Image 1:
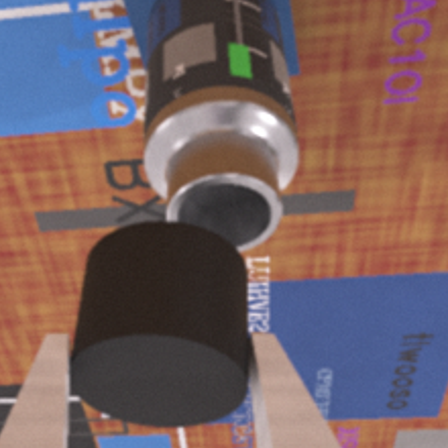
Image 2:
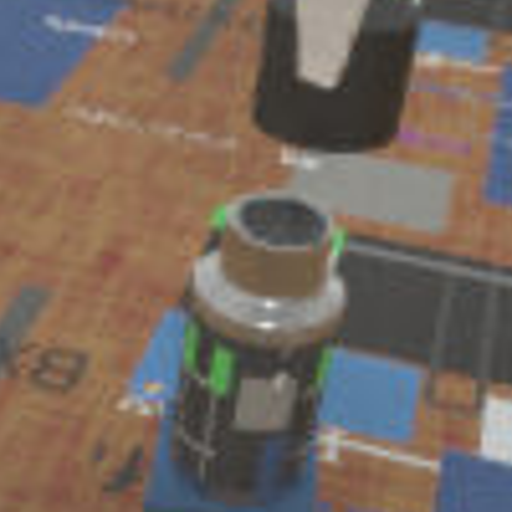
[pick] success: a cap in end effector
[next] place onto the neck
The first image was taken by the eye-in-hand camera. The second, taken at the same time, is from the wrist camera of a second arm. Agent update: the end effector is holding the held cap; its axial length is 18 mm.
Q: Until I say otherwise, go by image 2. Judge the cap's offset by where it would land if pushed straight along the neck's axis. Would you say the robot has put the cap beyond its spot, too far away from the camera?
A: Yes
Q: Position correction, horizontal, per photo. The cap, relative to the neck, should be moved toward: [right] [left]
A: Left
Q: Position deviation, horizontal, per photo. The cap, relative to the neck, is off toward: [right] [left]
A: Right
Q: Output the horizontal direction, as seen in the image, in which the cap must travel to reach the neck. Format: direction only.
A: left
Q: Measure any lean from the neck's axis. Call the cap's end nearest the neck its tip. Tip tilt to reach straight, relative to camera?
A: 3.8° away from the camera.
